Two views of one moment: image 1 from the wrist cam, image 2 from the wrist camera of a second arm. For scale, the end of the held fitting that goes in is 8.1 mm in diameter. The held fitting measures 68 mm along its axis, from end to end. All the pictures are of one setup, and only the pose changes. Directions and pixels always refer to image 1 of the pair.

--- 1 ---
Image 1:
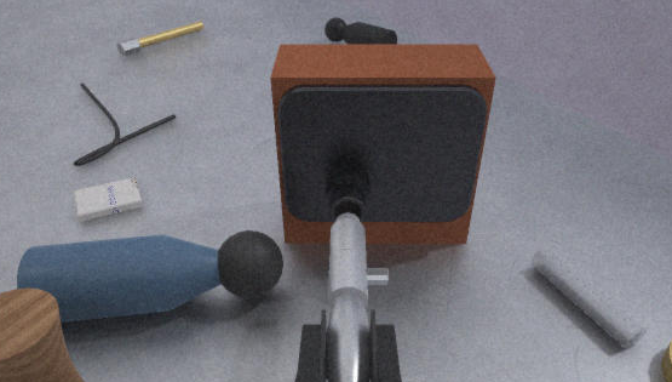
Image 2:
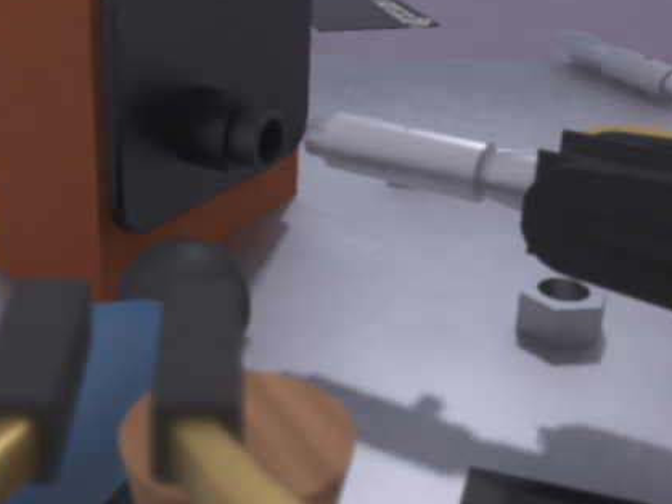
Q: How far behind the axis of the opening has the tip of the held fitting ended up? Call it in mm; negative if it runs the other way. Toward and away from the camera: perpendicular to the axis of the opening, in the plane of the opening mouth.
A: -3.7
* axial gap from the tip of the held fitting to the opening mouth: 10.2 mm

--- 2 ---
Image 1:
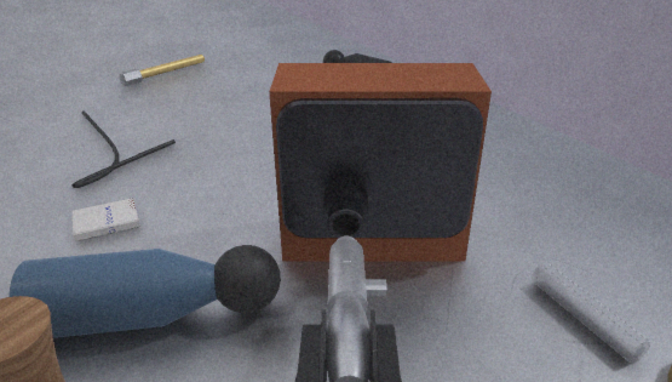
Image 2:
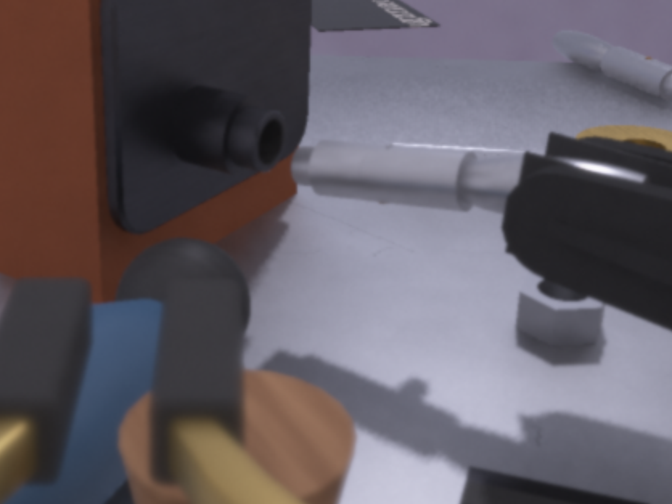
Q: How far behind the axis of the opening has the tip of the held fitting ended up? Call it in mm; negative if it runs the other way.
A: 3.6
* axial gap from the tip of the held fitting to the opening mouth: 7.3 mm
